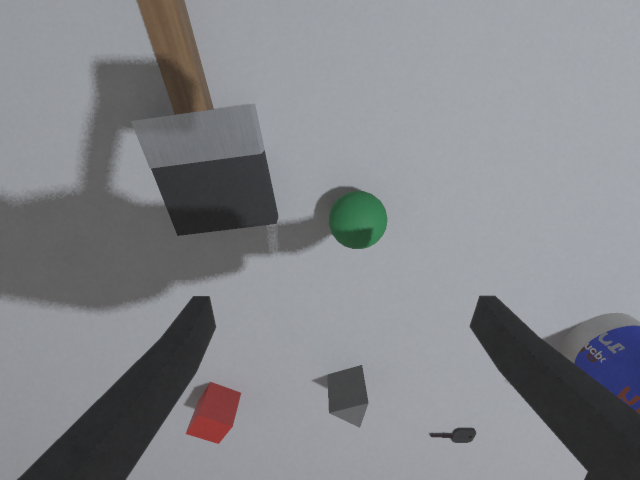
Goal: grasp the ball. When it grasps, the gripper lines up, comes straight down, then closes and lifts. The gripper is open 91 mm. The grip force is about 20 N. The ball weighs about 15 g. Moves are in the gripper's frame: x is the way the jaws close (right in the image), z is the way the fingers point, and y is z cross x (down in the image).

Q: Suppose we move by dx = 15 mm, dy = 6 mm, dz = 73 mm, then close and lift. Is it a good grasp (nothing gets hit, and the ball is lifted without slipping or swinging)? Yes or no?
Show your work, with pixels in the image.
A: Open fingertips: (280, 235) and (434, 235)
Their height above the table: 32 mm
Way in: clear.
The fingers overlap it by 4 mm from their tips.
They meet a corner or a slope.
That's too steep for friction to hold.
Answer: No
